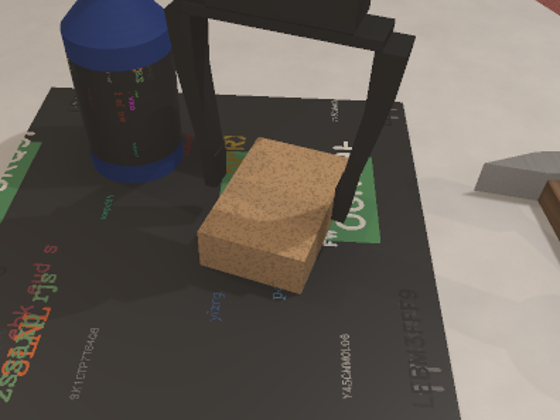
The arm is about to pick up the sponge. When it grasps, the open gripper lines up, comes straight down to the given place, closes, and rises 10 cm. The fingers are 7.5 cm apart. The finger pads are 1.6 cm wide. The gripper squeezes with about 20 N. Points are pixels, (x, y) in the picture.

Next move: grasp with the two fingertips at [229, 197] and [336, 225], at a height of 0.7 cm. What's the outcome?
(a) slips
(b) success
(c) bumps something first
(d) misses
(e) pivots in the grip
b
